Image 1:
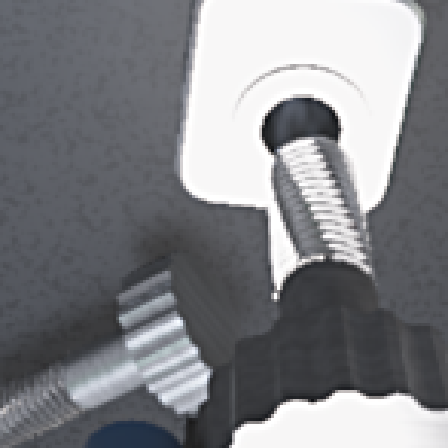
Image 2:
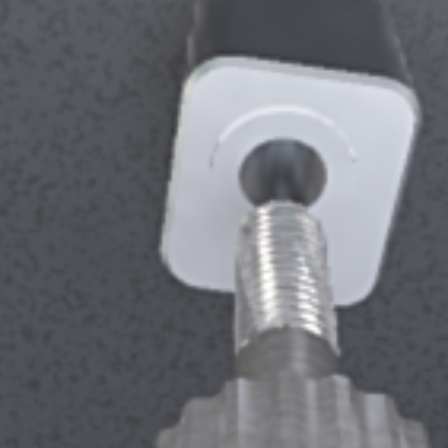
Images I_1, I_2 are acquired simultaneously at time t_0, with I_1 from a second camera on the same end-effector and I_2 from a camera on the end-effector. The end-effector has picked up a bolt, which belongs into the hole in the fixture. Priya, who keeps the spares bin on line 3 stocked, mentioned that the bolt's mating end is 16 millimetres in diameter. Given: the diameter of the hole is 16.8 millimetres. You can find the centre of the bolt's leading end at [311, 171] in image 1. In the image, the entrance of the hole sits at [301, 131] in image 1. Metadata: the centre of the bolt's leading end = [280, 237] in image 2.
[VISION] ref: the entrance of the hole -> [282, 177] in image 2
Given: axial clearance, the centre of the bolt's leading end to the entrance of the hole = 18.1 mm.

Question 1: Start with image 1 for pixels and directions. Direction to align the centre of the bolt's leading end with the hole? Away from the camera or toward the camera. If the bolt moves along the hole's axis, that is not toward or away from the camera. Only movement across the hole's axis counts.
away

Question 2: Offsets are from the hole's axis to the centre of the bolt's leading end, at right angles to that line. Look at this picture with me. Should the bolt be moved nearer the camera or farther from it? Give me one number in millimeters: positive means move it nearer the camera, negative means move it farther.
-2 mm

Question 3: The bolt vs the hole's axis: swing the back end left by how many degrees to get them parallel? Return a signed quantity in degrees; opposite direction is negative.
0
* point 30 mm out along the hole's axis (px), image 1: [311, 219]
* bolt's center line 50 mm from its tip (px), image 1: [334, 361]
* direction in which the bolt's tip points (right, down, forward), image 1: [0.00, -0.47, 0.88]
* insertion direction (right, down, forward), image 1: [0.00, -0.47, 0.88]
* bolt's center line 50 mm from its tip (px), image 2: [289, 432]
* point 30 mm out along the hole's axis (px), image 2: [287, 264]
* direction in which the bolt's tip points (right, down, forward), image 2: [0.06, -0.45, 0.89]
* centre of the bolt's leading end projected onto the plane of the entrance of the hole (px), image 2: [278, 187]
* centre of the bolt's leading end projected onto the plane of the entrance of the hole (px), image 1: [305, 121]

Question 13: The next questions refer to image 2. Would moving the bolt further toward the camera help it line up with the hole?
Yes
